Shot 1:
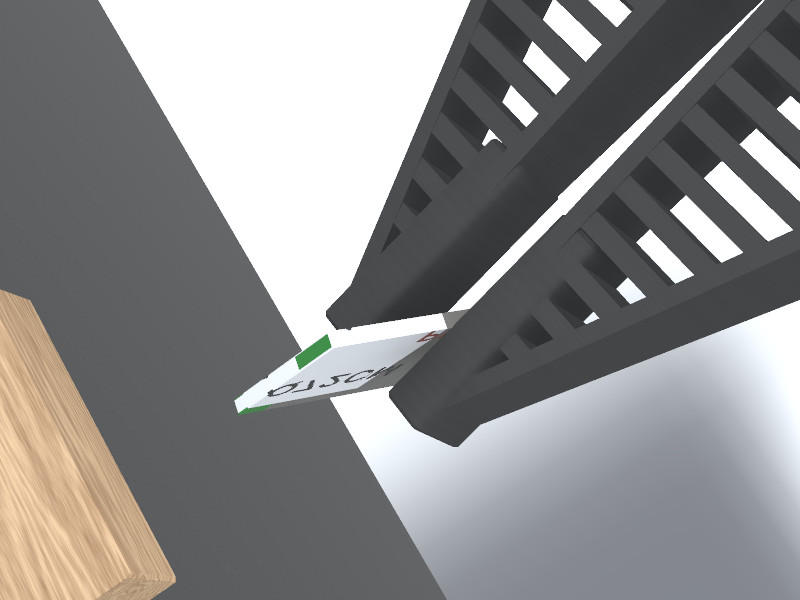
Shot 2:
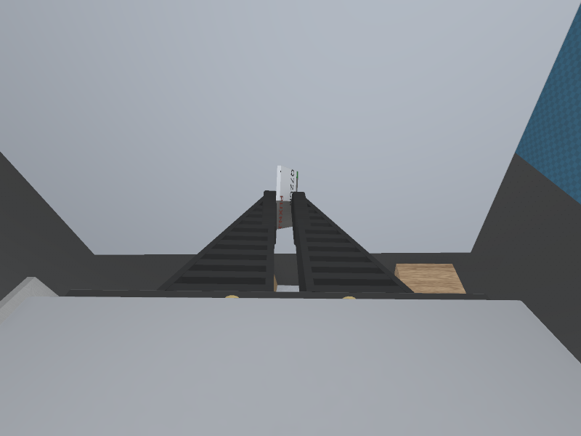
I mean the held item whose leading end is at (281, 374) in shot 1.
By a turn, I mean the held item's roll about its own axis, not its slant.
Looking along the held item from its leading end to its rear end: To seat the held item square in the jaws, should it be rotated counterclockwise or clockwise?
Counterclockwise
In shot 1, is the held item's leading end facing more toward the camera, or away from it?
Toward
